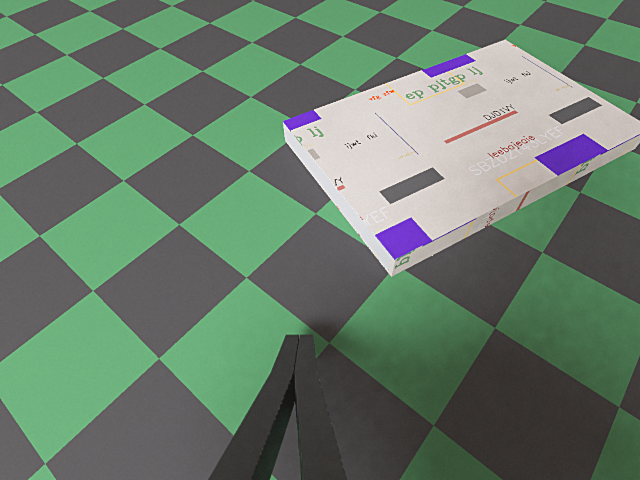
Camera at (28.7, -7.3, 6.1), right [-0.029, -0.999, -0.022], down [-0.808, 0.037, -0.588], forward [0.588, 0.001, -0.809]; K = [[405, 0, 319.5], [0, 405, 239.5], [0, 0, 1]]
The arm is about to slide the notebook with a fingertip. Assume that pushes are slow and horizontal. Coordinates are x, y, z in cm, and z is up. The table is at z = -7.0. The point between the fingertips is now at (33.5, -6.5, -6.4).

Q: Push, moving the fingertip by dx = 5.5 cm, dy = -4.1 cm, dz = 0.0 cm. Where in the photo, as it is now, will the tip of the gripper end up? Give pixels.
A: (402, 212)

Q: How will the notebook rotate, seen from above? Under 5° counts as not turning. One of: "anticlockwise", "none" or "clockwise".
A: none
